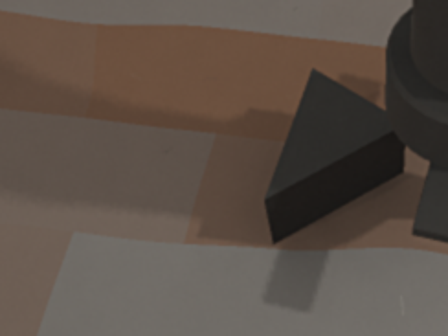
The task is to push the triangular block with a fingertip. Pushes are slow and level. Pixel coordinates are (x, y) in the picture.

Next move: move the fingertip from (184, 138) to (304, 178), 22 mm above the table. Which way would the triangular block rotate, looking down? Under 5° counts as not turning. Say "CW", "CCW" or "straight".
CCW

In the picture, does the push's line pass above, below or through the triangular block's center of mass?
Below it

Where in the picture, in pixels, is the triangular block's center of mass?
(330, 153)
